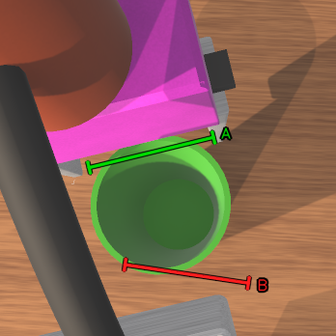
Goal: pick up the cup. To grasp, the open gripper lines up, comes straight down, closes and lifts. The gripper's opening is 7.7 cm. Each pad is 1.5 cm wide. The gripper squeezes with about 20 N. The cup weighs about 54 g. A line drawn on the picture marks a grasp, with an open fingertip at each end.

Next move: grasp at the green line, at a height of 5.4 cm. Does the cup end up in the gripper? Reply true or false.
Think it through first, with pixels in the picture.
Open fingertips: (89, 167) and (213, 137)
Way in: clear.
The fingers overlap it by 1.7 cm from their tips.
They meet a corner or a slope.
That's too steep for friction to hold.
Answer: false
